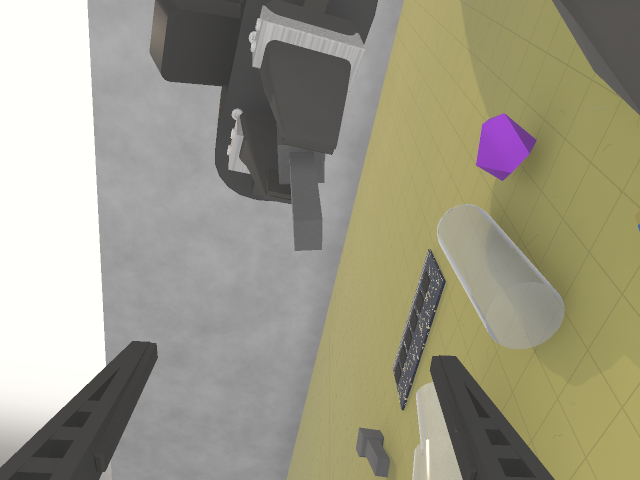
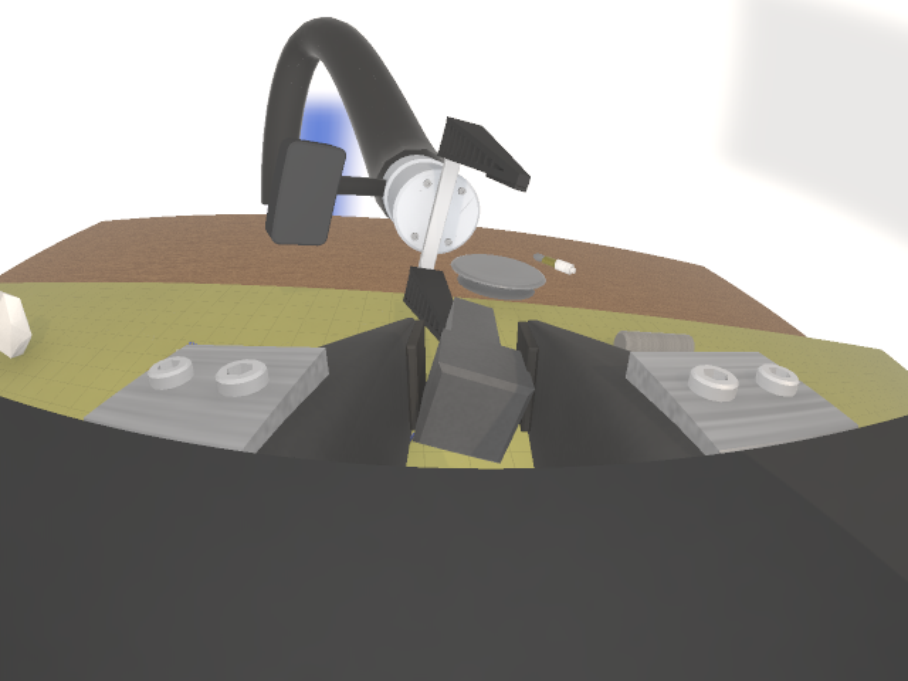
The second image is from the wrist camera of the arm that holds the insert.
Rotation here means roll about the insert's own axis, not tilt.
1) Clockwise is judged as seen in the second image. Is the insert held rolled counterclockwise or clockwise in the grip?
clockwise
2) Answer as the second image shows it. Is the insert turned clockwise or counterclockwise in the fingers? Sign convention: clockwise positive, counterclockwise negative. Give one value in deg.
17
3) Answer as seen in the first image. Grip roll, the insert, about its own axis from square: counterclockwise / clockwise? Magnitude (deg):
counterclockwise, 17°
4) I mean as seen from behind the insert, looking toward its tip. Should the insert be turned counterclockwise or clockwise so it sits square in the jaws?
counterclockwise
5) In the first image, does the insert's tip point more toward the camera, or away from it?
toward
